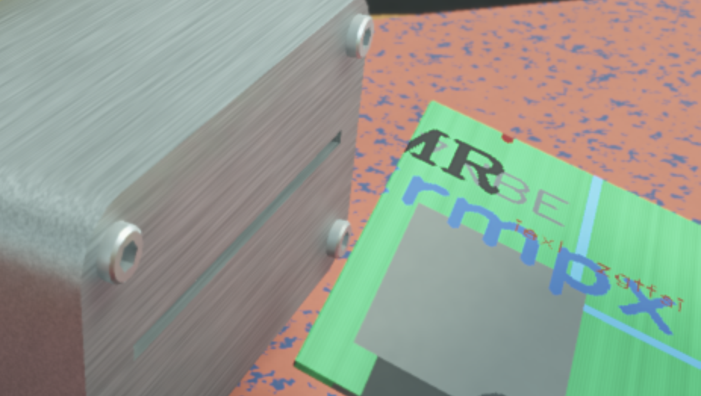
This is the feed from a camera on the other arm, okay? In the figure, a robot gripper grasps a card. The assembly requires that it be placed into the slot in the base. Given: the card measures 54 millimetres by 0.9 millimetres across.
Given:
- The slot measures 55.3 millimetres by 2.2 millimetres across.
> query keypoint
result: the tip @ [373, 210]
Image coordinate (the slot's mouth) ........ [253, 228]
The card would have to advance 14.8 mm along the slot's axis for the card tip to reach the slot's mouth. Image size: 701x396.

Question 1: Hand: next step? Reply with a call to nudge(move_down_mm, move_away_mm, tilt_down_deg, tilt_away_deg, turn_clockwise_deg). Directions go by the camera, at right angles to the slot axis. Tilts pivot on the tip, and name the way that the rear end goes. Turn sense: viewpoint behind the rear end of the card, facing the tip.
nudge(5.8, 6.0, -12, -16, 1)
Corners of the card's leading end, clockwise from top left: [428, 104], [299, 350], [296, 356], [425, 110]
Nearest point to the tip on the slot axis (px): [371, 263]
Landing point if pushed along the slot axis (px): [249, 176]
